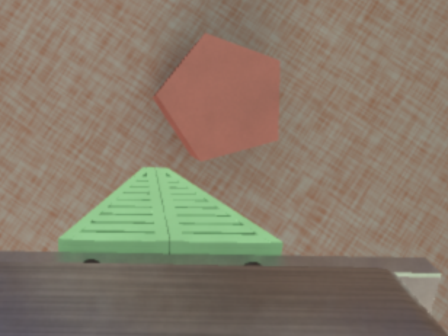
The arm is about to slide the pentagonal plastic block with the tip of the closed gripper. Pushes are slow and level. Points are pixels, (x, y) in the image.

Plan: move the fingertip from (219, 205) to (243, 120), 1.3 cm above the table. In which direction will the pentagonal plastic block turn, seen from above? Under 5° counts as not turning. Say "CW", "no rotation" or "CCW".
CCW
